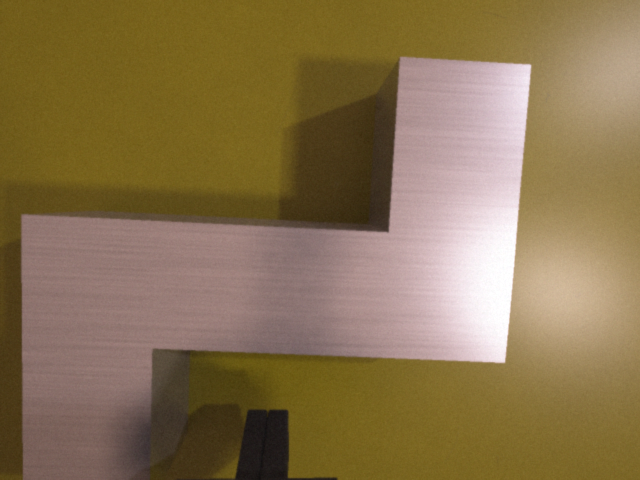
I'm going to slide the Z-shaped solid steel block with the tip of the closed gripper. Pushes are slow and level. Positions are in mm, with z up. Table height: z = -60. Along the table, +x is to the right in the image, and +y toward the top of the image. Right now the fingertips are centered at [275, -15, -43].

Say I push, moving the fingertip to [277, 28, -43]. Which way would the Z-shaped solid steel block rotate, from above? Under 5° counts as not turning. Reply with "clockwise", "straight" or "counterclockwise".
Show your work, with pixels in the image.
The push goes from [268, 433] to [273, 272].
In the image, it goes mostly up.
The center of mass is at [275, 277].
The push's line passes through the center of mass.
Pushing up, through the center of mass, slides it with almost no turn.
Answer: straight
